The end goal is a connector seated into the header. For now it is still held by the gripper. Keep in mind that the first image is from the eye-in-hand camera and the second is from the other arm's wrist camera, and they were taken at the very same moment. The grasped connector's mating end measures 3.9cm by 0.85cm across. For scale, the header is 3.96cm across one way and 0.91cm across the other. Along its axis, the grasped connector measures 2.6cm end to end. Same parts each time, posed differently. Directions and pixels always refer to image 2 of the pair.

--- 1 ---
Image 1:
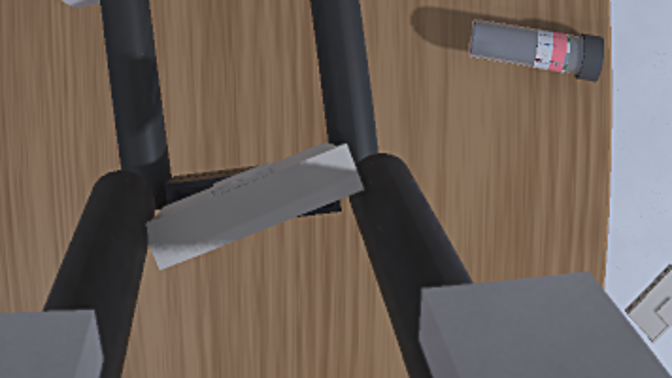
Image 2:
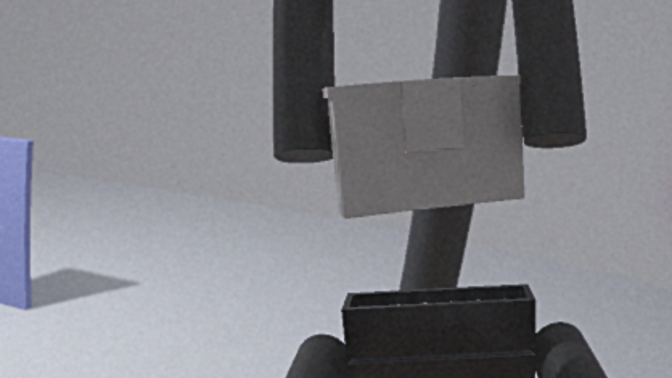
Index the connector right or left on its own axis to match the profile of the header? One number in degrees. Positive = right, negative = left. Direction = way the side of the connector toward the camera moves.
-15
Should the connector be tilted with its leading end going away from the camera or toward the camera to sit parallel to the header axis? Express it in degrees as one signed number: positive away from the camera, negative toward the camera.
0
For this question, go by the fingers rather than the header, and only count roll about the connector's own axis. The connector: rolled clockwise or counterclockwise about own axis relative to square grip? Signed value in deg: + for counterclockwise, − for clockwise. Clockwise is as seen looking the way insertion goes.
+18
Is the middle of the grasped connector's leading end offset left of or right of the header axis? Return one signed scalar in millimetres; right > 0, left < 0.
-0.2
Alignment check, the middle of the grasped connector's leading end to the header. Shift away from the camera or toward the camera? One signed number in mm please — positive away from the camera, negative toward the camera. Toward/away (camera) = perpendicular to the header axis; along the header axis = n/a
+3.8
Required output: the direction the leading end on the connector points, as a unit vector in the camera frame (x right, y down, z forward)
[0.07, 0.93, 0.36]
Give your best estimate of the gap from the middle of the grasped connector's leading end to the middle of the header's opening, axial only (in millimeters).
21.5 mm

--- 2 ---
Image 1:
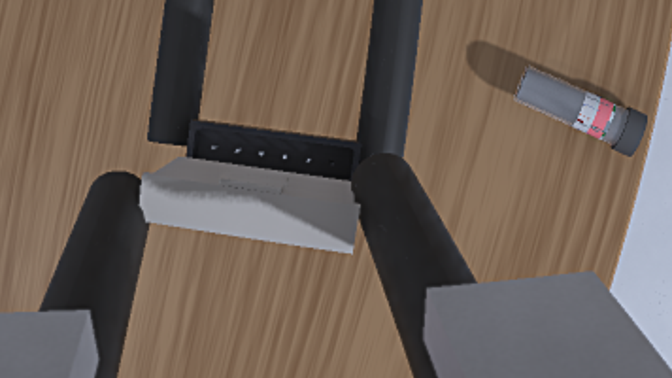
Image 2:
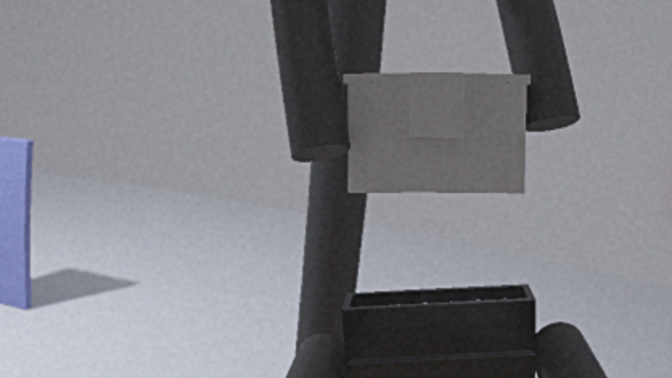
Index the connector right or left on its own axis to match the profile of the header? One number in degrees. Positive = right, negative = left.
0
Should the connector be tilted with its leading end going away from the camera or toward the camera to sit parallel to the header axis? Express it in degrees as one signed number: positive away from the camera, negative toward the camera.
+5
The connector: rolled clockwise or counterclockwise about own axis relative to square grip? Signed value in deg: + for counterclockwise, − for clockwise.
-11
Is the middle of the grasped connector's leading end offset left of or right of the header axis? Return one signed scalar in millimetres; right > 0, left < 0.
+0.8
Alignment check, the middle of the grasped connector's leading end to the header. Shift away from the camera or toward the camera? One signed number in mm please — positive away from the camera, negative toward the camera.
-5.8
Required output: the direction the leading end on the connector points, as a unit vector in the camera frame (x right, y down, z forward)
[0.00, 0.96, 0.26]
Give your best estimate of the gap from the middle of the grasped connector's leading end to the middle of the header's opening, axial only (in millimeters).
22.8 mm

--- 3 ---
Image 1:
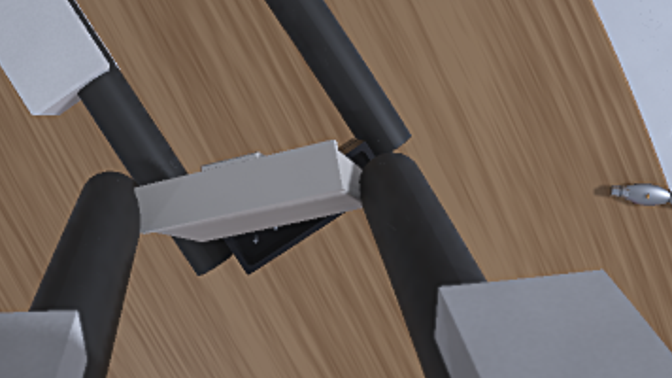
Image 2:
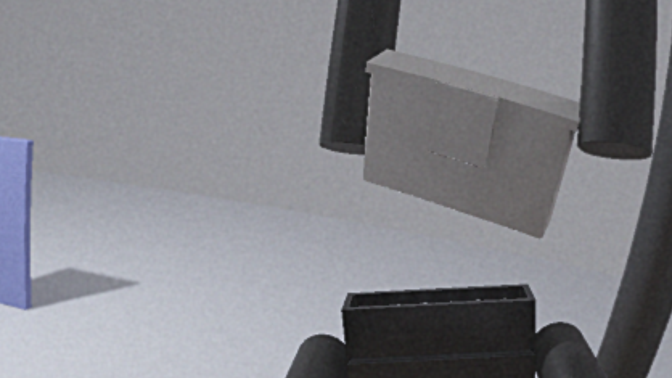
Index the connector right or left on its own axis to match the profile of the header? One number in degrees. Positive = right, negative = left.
+22
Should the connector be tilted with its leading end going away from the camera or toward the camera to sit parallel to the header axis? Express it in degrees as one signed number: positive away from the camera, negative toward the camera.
-24
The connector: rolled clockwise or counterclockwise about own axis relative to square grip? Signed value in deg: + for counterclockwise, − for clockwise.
+5
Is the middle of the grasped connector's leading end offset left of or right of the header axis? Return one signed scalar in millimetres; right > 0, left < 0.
+4.8
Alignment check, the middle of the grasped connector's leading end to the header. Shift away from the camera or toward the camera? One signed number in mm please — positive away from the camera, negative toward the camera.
+7.3
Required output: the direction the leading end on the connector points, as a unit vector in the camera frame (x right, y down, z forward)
[-0.12, 0.71, 0.69]
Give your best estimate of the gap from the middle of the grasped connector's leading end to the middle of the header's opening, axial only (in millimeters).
23.1 mm

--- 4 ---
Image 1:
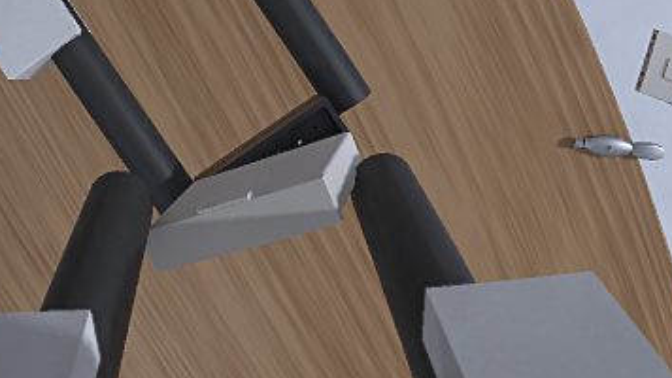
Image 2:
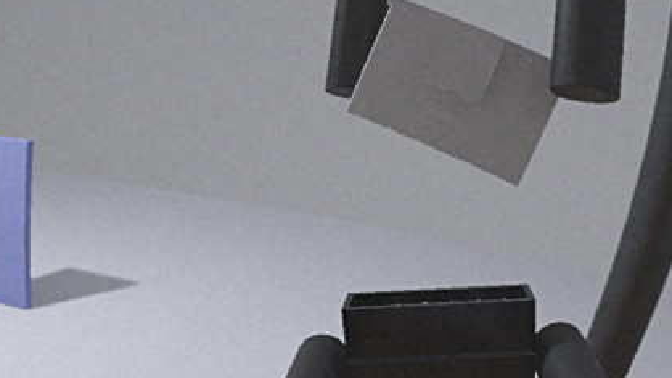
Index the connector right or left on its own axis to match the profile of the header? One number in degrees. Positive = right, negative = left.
+11
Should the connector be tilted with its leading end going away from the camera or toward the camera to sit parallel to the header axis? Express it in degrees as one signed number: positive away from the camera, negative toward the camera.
0
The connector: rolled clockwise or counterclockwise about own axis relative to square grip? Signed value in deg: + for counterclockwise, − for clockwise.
+22
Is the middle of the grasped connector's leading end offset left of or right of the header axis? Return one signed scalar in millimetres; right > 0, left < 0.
+0.6
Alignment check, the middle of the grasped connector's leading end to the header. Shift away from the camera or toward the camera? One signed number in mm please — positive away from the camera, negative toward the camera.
+2.3
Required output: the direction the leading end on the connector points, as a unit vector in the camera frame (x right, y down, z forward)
[-0.39, 0.86, 0.32]
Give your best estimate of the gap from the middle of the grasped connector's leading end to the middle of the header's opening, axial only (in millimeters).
33.6 mm
